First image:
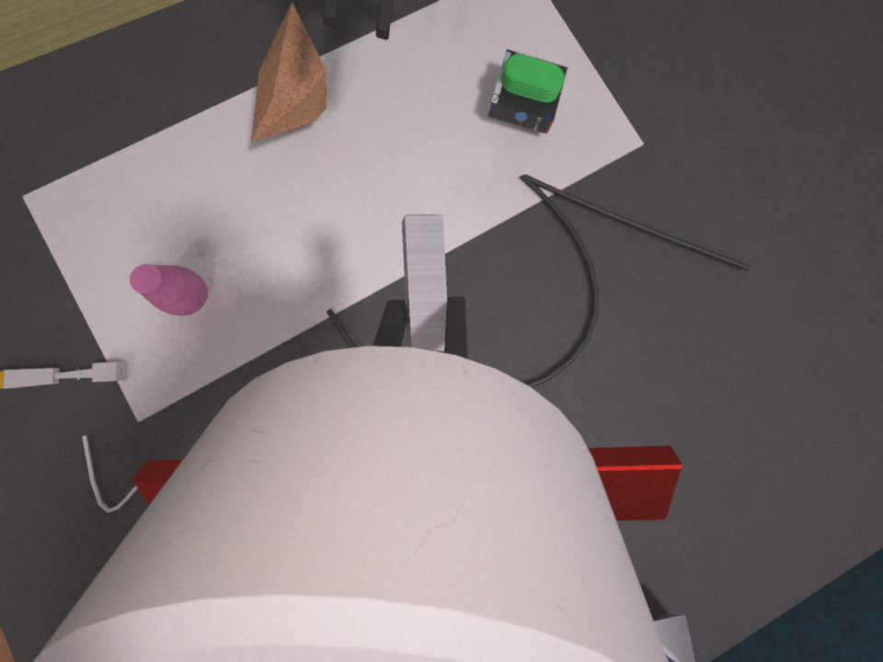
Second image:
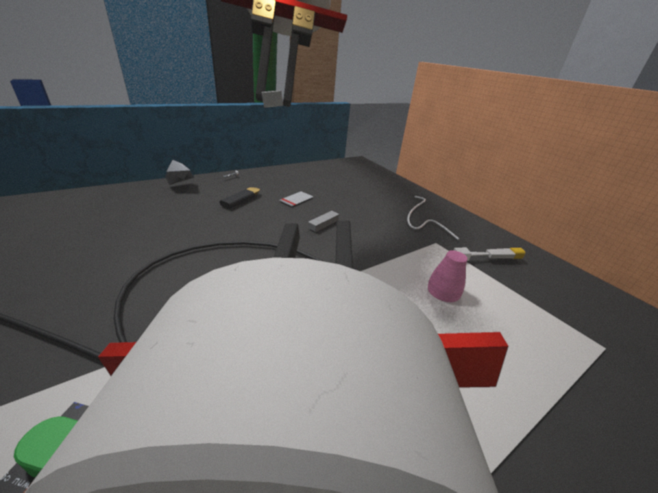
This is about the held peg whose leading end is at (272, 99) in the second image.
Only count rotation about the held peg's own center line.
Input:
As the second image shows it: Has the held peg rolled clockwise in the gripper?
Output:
no

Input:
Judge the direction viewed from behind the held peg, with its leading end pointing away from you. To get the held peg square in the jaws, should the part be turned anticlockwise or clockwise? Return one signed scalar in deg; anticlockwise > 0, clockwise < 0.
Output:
+16
